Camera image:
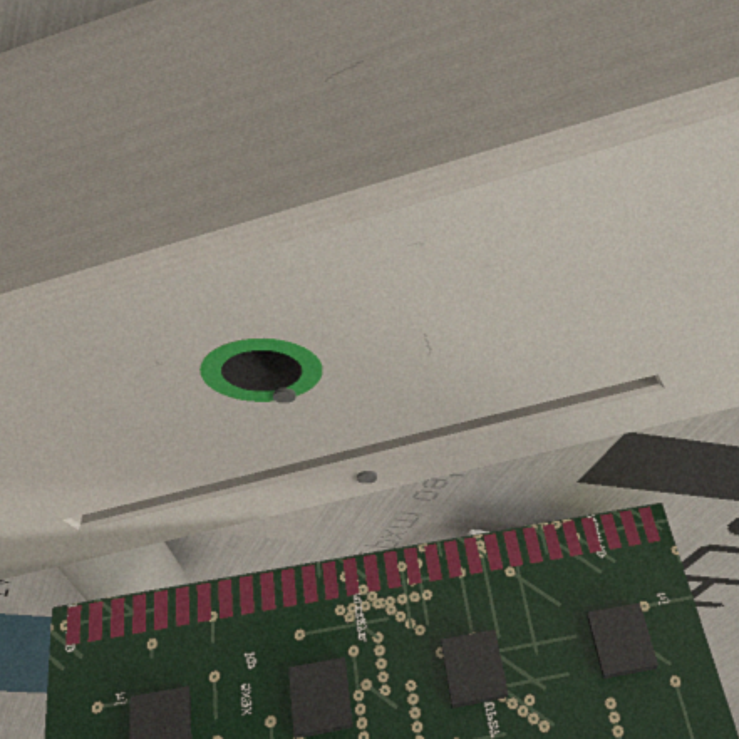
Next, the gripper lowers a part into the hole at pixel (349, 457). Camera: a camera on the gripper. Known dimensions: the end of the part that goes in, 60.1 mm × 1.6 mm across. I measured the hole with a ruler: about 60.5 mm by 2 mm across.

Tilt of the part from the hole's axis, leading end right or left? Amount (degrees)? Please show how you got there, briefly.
Leading end at (368, 555)
10 mm back along its center line: (382, 657)
If it were straight, that would be at (370, 661)
The difference has a component of 12.1 px right
At about 10.82 px/mm, that's 12.1 / 10.82 = 1.1 mm
Its rear end leans asin(1.1 / 10) = 6° that way, so its leading end points left
Answer: 6° left

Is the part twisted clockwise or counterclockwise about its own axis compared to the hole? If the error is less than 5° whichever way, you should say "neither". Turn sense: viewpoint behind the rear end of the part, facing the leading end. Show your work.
Across its leading end, its midline runs from (64, 607) to (651, 506)
Matched to the hole, that would run from (108, 647) to (645, 456)
So it's rolled about 22° clockwise
Answer: Clockwise

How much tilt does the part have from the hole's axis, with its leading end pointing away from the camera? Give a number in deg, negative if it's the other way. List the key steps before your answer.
If it were straight, the part would be seen about 68° from end-on
It's seen about 65° from end-on
Its rear end leans 68 - 65 = 3° closer to the camera, so its leading end points farther from the camera
Answer: 3

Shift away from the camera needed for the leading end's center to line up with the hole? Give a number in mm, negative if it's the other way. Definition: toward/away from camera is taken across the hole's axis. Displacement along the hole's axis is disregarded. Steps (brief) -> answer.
Leading end at (368, 555), hole at (349, 457)
Gap along the axis ≈ 5.4 mm
Pushed straight in, it lands at (368, 502)
Its miss has a component of 46.0 px farther from the camera
Scale that way ≈ 4.59 px/mm
Offset = 46.0 / 4.59 = 10.0 mm
Answer: -10.0

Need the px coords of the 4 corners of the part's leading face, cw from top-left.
(62, 604), (652, 502), (650, 510), (66, 611)

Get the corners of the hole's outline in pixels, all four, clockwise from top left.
(73, 519), (648, 379), (653, 389), (84, 526)

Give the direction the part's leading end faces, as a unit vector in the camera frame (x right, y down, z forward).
[-0.19, -0.70, 0.69]
